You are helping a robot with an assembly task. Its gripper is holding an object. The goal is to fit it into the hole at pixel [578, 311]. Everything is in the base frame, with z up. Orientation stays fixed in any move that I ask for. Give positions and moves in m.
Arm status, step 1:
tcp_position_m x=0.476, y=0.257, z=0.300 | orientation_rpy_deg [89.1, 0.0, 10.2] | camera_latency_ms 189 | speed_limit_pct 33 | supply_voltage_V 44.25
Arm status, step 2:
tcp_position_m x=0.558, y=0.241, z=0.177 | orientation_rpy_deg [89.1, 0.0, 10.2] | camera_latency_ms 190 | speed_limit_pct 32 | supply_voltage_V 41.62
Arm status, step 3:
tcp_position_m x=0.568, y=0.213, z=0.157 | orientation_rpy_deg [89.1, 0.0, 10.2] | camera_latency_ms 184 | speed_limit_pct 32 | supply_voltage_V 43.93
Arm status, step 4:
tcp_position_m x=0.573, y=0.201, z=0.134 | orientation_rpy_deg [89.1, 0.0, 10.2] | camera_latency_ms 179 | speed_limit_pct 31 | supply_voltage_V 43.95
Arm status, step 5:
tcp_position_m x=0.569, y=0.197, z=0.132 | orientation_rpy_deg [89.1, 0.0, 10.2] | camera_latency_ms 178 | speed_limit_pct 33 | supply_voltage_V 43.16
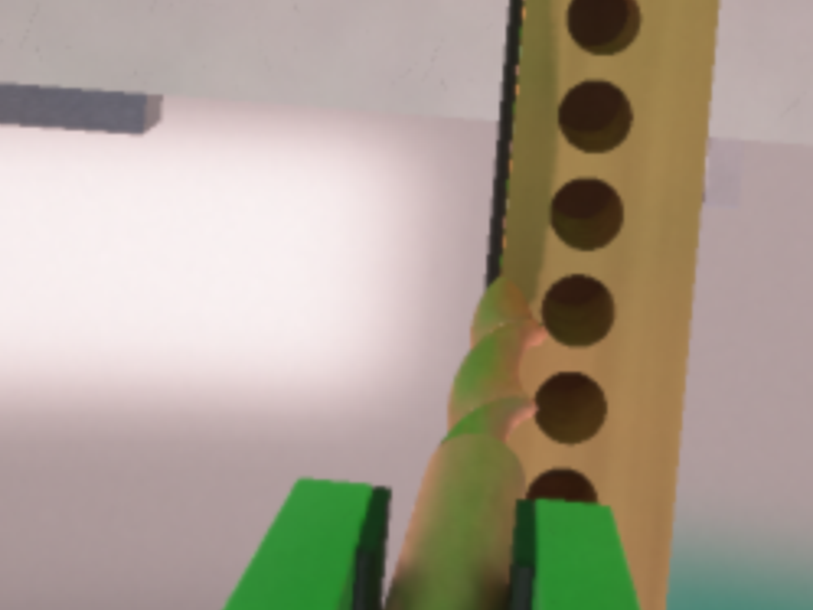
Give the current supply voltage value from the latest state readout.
43.16 V

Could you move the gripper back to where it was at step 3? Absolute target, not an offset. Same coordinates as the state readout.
x=0.568, y=0.213, z=0.157
